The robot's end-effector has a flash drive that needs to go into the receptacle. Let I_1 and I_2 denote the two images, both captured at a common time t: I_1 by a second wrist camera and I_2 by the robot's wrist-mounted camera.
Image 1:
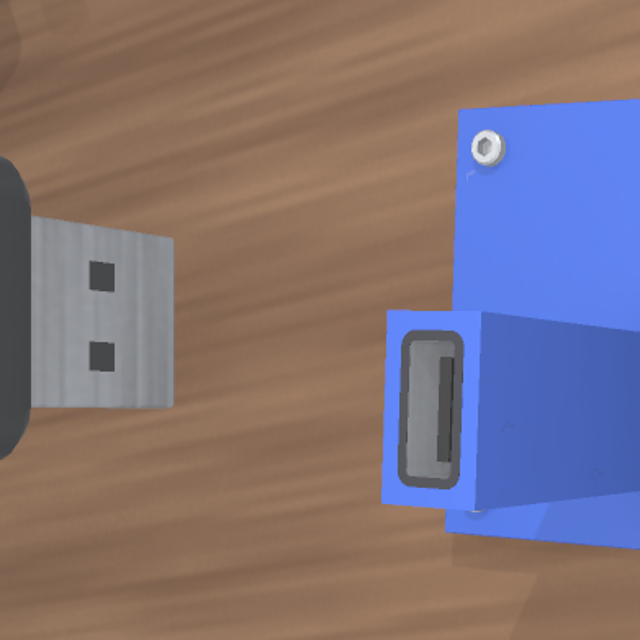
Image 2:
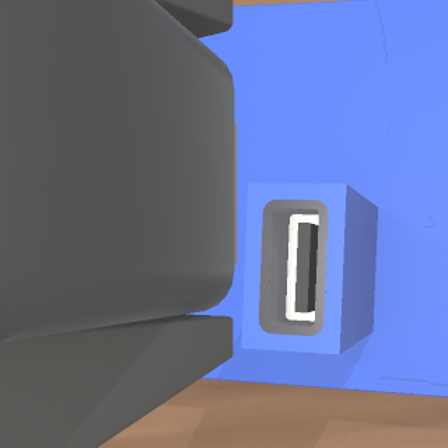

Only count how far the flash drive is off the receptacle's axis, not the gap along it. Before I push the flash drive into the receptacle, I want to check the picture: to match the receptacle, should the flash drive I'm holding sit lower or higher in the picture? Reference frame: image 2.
lower

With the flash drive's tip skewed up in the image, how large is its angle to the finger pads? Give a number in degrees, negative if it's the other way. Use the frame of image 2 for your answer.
0.0

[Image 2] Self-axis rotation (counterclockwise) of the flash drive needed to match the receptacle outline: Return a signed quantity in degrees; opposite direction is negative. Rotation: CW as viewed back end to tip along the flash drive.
-2.2

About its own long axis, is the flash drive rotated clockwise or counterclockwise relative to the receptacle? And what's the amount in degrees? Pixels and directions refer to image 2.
Counterclockwise, 2.2°

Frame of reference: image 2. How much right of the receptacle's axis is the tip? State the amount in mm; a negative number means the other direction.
-2.7

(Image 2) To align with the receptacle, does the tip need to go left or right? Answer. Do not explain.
Right
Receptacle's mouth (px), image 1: (430, 409)
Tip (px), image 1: (153, 323)
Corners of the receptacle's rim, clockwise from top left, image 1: (410, 340), (455, 341), (450, 479), (406, 475)
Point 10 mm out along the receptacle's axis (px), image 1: (350, 408)
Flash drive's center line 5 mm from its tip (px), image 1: (87, 318)
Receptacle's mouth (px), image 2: (293, 267)
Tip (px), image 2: (211, 194)
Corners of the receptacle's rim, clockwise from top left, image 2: (272, 208), (319, 209), (314, 327), (267, 324)
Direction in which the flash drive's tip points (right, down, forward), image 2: [0.34, 0.00, 0.94]
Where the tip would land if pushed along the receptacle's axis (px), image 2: (267, 211)
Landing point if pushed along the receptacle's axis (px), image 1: (406, 344)

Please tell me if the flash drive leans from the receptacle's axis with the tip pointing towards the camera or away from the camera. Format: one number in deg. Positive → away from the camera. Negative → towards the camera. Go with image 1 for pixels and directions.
0.0
